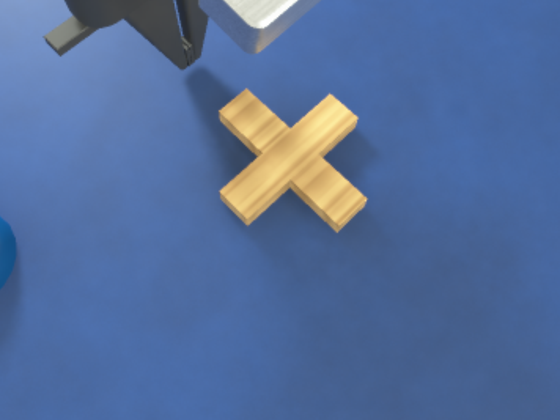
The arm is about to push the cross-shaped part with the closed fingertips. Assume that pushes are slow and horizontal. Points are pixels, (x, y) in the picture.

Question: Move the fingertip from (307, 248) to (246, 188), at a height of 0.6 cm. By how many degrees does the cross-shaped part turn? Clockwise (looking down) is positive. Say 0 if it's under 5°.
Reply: 21
